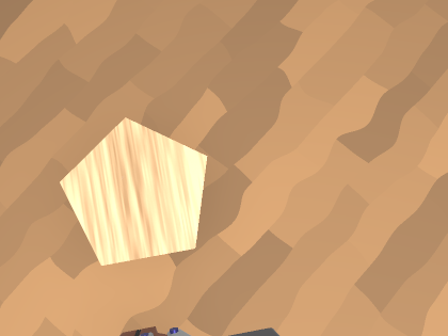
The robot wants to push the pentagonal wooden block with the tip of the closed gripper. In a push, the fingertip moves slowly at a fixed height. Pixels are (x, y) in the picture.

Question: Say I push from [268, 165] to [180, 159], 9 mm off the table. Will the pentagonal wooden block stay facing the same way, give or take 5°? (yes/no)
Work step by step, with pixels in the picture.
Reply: In the picture, it goes mostly left.
The center of mass is at [140, 194].
The push's line passes above the center of mass.
Pushing left, above the center of mass, turns it counterclockwise.
Answer: no
